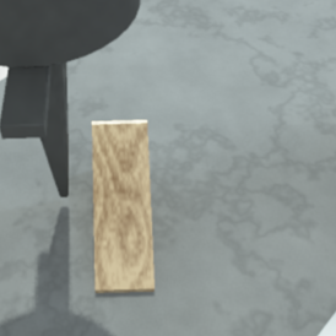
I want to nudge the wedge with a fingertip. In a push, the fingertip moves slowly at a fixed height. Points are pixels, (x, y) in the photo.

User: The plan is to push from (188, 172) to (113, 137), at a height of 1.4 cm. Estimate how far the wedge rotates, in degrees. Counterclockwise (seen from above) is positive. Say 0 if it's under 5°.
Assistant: 25
